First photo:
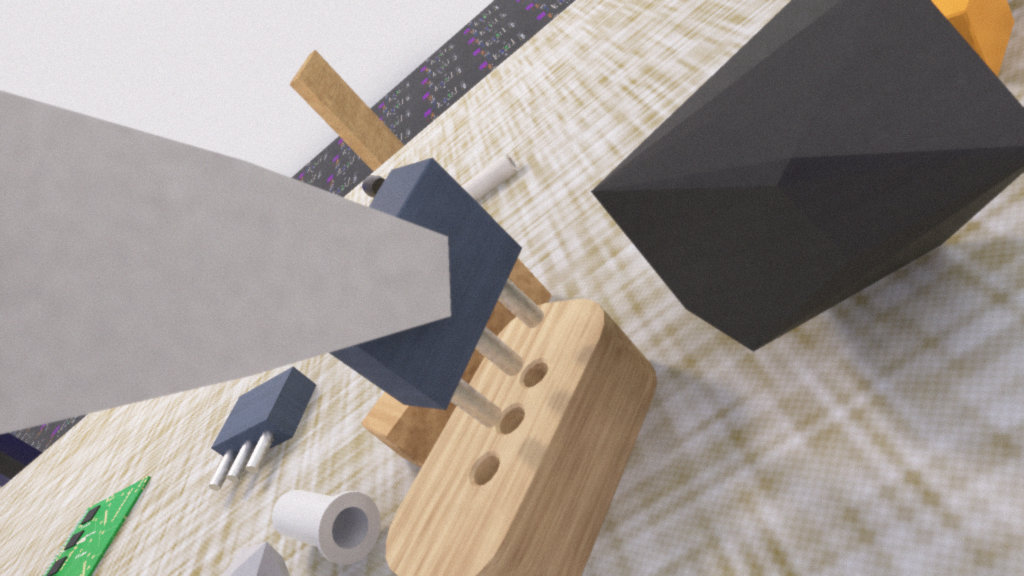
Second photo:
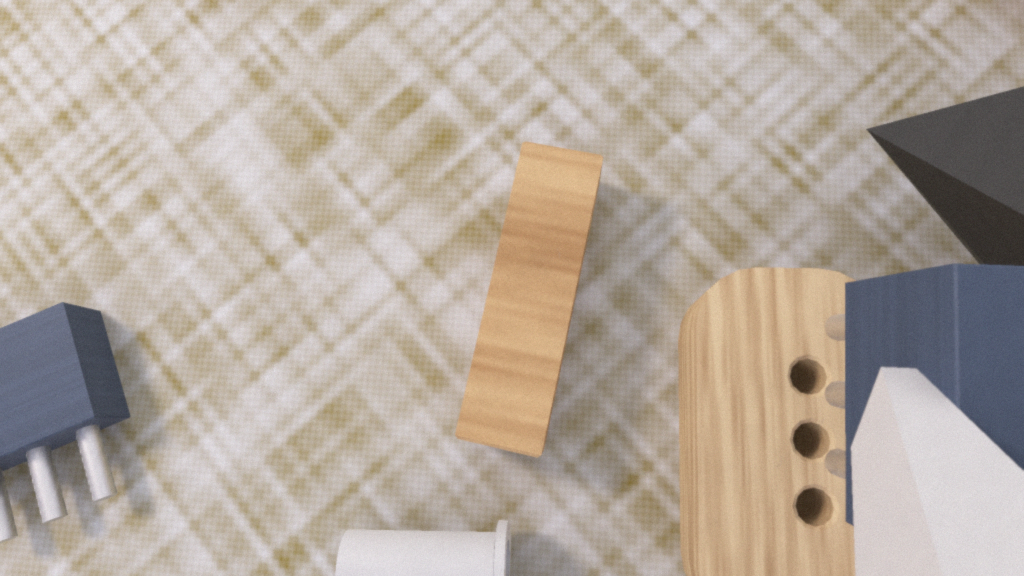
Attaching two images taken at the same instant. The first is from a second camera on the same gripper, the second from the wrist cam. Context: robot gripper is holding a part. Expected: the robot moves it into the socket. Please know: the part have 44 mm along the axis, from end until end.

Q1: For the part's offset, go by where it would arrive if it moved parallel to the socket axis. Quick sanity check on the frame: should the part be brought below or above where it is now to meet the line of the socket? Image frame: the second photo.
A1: Below
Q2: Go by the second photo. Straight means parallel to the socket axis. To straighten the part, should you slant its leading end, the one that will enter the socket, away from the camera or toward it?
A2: away
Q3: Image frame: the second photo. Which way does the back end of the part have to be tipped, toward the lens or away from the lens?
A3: Toward the lens
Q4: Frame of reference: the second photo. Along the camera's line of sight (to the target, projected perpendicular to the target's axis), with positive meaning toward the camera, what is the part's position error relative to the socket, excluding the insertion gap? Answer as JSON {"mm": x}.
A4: {"mm": -2.6}
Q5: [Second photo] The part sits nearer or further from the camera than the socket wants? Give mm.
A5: Further, 2.6 mm.
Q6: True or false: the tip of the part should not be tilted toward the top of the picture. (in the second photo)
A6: True
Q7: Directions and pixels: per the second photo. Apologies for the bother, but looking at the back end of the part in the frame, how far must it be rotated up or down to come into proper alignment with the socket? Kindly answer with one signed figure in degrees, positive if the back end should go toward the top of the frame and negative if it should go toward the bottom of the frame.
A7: +6°
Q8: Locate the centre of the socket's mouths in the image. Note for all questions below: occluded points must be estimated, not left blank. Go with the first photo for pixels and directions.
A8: [510, 418]
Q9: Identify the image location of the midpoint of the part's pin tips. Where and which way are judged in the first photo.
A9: [514, 366]
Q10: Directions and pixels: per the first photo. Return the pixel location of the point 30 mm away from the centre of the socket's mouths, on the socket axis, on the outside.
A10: [415, 331]
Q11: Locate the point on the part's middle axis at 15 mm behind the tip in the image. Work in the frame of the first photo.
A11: [469, 328]
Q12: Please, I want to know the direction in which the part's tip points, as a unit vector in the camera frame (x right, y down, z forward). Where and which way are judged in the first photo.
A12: [0.61, 0.58, 0.55]
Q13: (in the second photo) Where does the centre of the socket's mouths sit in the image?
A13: [812, 440]
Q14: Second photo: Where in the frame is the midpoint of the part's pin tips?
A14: [837, 394]
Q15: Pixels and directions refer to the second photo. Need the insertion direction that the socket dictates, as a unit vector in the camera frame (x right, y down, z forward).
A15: [0.07, 0.19, 0.98]
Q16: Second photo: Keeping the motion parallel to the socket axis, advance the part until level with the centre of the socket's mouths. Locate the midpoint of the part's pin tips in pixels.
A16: [823, 395]
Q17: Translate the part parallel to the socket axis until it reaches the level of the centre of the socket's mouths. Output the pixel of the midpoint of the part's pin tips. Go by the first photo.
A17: [534, 385]
